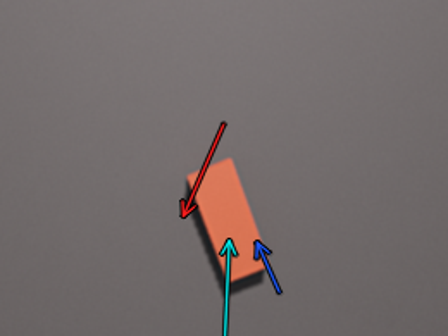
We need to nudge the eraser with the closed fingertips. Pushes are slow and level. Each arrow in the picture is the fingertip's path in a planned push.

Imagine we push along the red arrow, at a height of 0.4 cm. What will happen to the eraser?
It slides, and turns counterclockwise by about 40° (seen from above).
